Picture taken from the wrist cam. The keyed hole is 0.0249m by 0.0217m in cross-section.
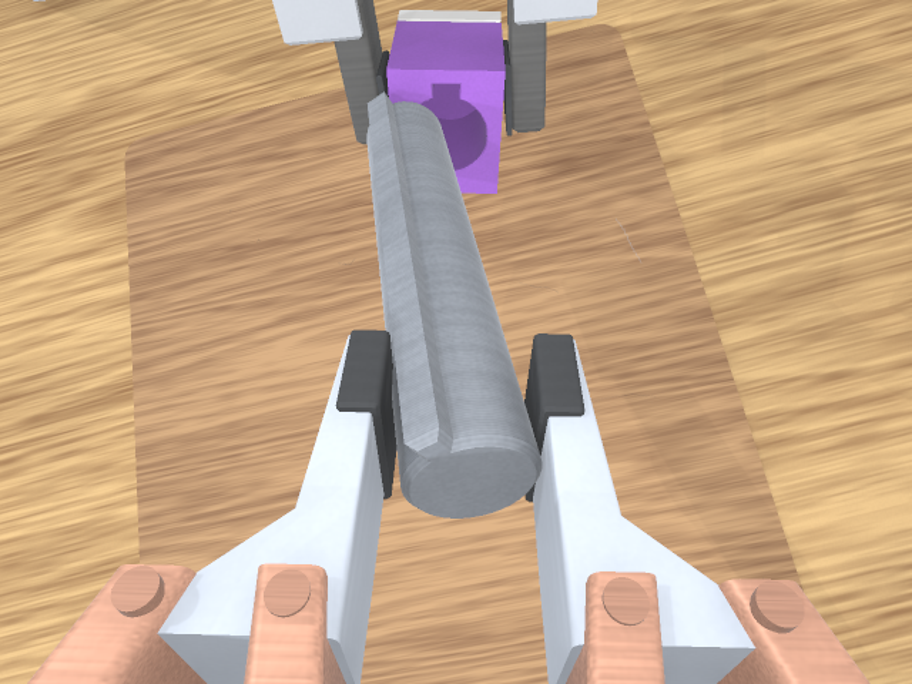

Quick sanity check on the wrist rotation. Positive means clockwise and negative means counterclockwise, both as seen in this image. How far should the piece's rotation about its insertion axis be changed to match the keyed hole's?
30°

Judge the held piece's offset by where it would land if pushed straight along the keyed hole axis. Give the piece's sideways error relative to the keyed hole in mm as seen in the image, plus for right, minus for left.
-11 mm

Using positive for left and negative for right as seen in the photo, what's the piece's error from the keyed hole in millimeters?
+11 mm

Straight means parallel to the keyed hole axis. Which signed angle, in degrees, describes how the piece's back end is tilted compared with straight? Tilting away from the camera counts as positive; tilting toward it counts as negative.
-5°

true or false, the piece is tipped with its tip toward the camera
false

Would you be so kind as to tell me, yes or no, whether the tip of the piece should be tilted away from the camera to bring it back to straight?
No

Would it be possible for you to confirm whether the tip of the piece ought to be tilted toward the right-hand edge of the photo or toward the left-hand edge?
It ought to be tilted toward the right-hand edge.
